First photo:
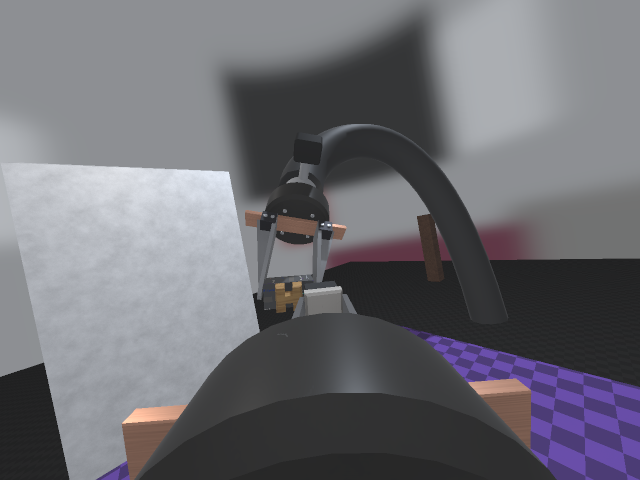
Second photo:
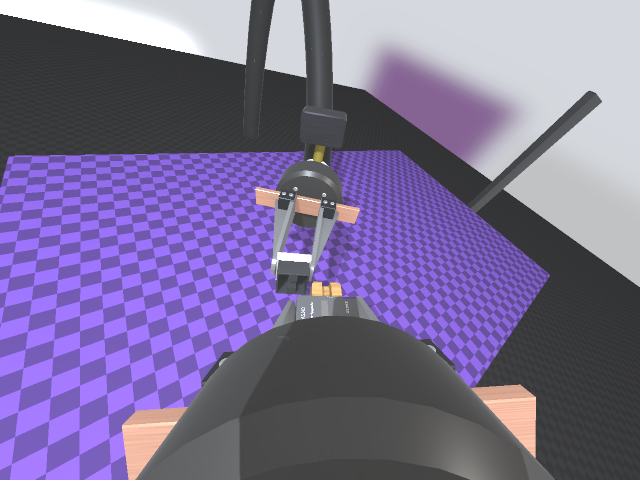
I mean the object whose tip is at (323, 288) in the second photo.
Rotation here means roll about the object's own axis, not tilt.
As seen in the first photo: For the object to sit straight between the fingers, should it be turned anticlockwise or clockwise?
clockwise
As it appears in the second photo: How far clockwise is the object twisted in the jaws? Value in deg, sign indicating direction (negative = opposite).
11
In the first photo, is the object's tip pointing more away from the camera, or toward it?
toward
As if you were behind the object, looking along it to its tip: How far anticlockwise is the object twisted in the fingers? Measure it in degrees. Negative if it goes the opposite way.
-11
